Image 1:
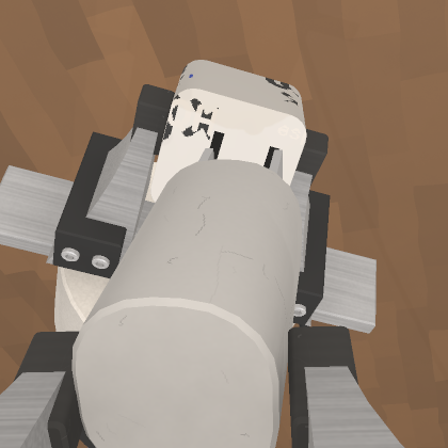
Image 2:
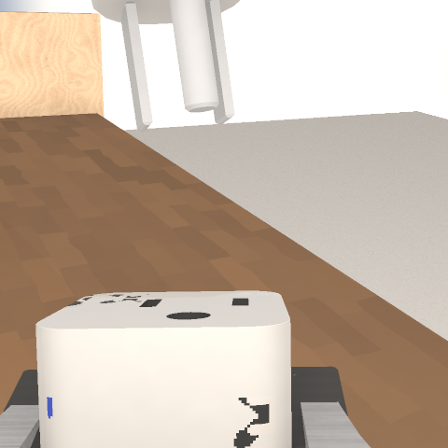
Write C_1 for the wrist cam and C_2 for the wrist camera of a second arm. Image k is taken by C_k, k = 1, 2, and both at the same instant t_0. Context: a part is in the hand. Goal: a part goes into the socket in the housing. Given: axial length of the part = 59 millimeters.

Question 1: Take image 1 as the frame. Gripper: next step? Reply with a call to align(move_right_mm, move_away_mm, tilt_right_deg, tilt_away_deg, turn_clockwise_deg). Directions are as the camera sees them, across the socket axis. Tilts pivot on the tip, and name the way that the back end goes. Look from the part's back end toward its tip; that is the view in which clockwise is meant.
align(-1.9, 9.5, 7, 2, 18)
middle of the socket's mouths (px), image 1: [236, 173]
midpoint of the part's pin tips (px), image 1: [245, 189]
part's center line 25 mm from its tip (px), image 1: [223, 254]
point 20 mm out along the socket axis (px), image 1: [233, 216]
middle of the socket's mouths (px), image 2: [192, 308]
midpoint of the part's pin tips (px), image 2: [193, 118]
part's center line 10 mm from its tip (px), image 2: [183, 49]
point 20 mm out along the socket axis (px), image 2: [189, 157]
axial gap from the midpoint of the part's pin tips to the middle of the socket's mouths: 26.5 mm
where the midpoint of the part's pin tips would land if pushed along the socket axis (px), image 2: [196, 297]
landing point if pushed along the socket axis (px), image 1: [247, 135]
